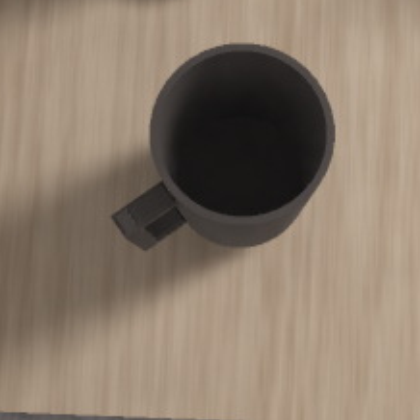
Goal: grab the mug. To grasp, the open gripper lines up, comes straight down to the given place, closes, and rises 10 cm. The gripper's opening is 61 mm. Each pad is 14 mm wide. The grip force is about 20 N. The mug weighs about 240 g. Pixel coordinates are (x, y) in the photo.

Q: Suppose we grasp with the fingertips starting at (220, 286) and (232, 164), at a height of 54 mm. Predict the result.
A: It's held firmly, and lifts cleanly.
